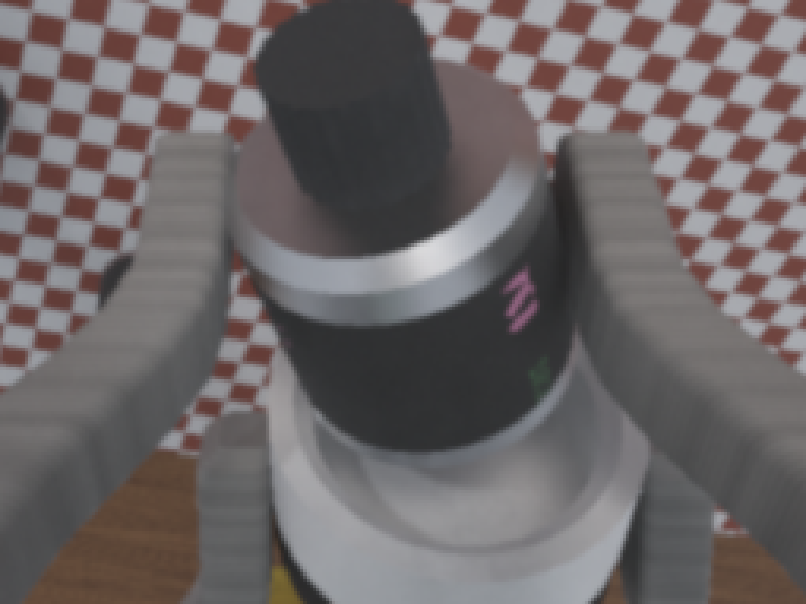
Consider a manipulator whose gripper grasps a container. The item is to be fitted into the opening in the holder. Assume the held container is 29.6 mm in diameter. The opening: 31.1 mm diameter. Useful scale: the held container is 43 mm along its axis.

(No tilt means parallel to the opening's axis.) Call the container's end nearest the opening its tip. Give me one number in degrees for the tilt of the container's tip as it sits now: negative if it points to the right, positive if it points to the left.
-14.4°

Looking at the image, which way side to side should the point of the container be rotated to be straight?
Left

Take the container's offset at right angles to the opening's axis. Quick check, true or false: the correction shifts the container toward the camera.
True

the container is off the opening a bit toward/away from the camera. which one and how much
away, 2 mm

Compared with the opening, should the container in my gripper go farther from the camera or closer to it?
It should go closer to the camera.

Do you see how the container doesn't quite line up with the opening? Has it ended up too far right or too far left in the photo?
It's ended up too far left.
